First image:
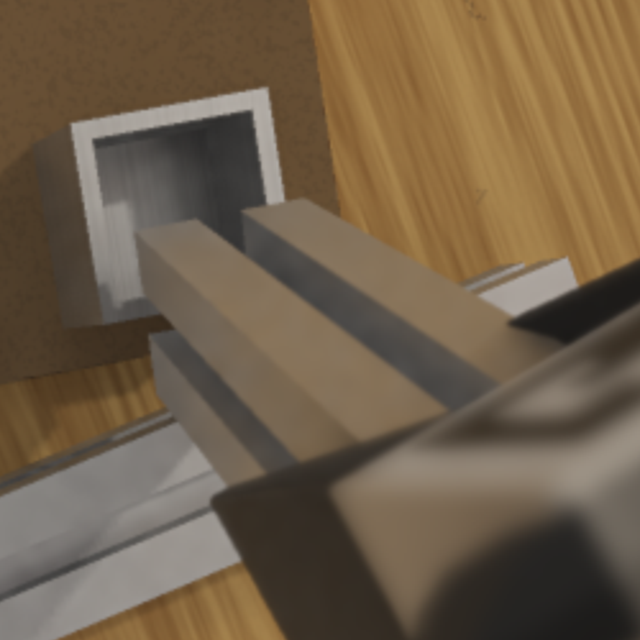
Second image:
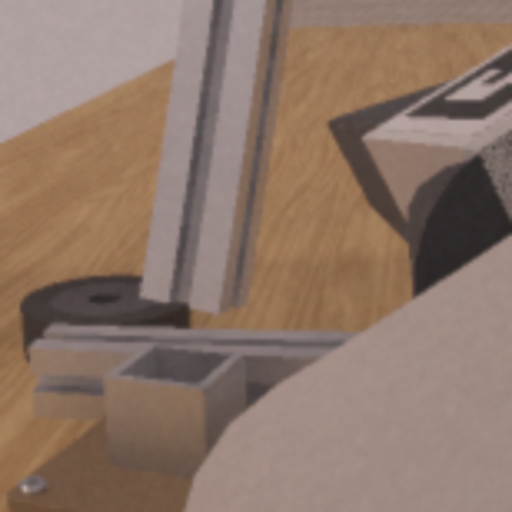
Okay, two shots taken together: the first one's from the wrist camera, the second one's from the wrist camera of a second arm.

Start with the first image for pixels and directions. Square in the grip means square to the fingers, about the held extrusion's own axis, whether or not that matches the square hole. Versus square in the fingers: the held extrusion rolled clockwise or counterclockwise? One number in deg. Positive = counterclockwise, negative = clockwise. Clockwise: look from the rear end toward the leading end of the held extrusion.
-17
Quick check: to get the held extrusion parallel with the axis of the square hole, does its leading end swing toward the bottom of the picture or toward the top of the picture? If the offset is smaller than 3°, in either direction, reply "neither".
Down
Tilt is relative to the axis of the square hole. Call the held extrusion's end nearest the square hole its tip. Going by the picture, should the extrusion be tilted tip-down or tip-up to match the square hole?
tip-down
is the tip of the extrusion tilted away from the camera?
yes
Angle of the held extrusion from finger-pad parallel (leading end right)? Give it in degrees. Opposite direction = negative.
13
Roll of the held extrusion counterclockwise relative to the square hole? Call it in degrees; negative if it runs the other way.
1
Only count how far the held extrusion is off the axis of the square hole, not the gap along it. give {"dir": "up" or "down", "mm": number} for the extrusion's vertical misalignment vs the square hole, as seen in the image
{"dir": "down", "mm": 12}
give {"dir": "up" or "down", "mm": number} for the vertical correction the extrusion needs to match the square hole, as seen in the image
{"dir": "up", "mm": 12}
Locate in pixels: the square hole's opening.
(185, 206)
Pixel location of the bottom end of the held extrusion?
(229, 297)
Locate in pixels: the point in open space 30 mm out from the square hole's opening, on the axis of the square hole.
(263, 183)
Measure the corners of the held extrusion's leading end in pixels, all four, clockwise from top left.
(133, 231), (304, 198), (322, 362), (156, 394)
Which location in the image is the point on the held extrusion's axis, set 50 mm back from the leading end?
(337, 392)
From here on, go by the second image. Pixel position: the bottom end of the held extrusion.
(194, 301)
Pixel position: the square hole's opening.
(175, 364)
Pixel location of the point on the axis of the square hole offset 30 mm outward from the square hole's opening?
(169, 240)
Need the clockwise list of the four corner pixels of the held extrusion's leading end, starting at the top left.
(139, 296), (173, 289), (247, 305), (218, 314)
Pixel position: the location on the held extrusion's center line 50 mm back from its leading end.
(226, 94)
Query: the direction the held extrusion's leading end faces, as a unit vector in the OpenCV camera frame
[-0.14, 0.99, 0.06]
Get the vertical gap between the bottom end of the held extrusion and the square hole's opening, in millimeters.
12 mm
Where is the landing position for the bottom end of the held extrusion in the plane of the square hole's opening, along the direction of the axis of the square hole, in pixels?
(196, 348)
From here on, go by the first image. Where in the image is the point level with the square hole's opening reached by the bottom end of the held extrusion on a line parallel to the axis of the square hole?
(199, 301)
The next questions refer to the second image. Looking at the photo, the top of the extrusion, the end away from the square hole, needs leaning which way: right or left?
left
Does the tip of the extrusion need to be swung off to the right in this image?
Yes.
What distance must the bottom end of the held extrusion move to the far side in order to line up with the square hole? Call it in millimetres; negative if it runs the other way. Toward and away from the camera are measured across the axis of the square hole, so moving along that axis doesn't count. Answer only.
-11
